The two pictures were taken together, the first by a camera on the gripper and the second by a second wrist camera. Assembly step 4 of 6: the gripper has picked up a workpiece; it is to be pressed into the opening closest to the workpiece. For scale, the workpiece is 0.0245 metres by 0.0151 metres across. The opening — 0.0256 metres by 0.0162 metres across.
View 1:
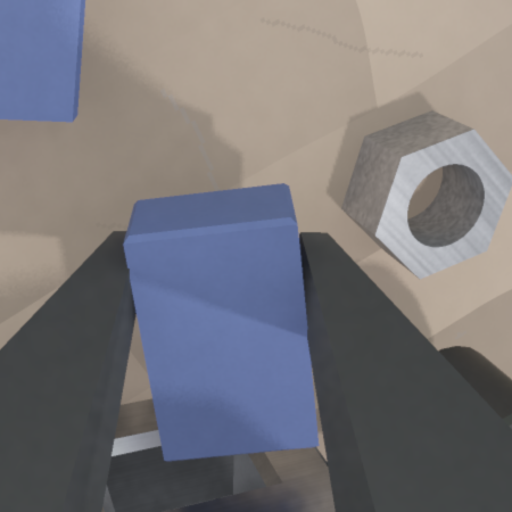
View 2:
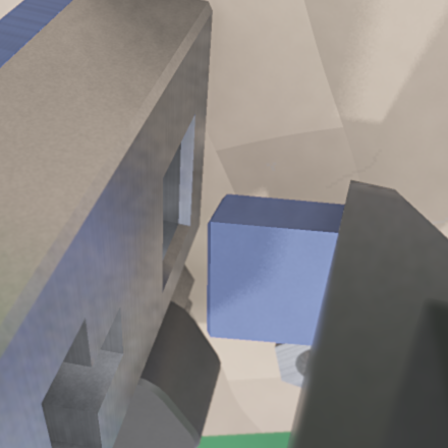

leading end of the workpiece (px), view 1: (240, 427)
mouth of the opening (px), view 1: (180, 463)
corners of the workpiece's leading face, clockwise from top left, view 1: (175, 409), (305, 396), (313, 447), (170, 461)
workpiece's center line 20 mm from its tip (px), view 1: (226, 323)
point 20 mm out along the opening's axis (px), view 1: (178, 364)
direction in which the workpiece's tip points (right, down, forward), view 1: [0.13, 0.92, 0.38]
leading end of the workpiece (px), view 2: (214, 263)
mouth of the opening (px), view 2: (178, 205)
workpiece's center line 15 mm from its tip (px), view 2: (289, 270)
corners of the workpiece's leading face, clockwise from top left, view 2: (222, 198), (220, 297), (206, 331), (207, 224)
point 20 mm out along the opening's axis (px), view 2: (279, 226)
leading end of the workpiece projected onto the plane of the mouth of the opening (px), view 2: (170, 255)
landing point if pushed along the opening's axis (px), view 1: (240, 469)
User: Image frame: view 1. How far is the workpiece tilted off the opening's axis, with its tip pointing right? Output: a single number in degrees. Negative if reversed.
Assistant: 7
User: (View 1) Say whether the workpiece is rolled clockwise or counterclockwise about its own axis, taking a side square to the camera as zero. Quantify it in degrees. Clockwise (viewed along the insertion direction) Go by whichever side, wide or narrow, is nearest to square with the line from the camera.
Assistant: 4 degrees clockwise
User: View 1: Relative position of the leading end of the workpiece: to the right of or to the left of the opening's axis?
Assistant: right
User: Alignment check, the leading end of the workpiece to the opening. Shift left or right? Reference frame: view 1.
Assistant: left
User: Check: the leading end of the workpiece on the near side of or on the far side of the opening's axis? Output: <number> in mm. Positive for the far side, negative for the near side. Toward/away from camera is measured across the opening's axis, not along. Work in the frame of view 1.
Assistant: -1.6
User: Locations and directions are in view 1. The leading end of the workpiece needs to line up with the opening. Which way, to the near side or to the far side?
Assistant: far side
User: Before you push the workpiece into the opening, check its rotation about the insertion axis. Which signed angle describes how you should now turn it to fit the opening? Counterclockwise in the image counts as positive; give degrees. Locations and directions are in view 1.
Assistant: +19°
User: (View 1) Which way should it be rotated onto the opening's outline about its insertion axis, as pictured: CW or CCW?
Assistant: CCW
